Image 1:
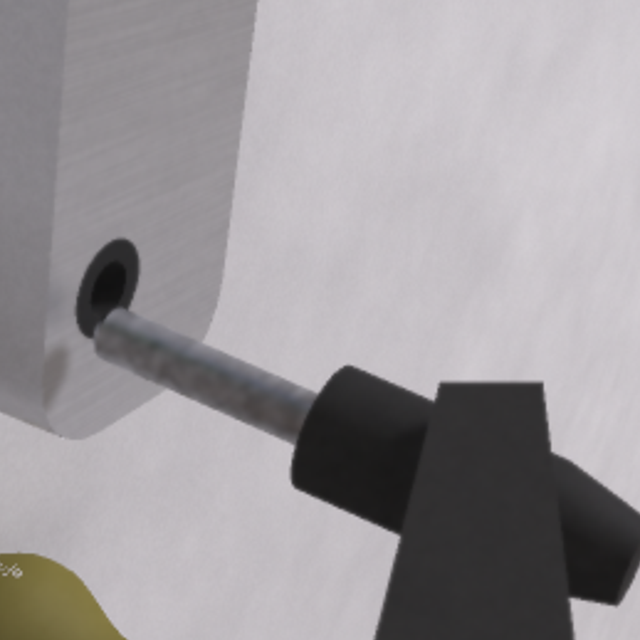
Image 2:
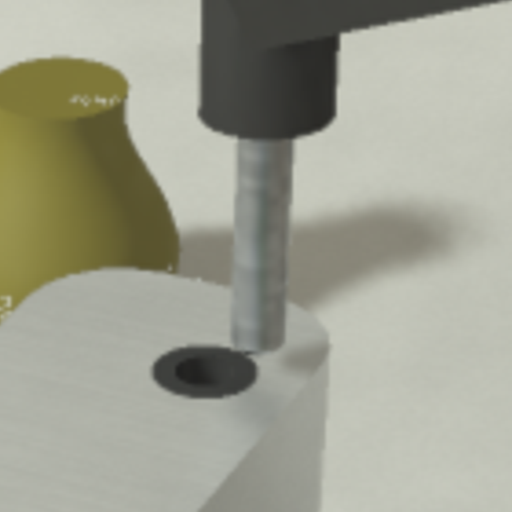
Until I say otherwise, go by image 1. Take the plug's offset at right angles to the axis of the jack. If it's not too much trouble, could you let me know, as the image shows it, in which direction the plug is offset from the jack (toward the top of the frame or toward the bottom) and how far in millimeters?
Toward the bottom of the frame, 2.9 mm
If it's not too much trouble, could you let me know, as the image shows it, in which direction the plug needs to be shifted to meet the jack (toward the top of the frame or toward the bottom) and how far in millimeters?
Toward the top of the frame, 2.9 mm
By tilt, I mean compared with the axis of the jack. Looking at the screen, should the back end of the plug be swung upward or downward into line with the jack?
upward
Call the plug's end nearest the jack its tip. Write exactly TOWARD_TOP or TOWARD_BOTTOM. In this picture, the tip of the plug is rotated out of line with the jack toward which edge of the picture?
TOWARD_TOP
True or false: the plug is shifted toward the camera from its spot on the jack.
True
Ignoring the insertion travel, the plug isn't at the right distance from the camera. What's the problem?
It's too close to the camera.
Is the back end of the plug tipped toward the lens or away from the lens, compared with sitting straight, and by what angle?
Away from the lens, 3.2°
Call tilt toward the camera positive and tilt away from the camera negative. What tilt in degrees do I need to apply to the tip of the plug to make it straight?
-3.2°
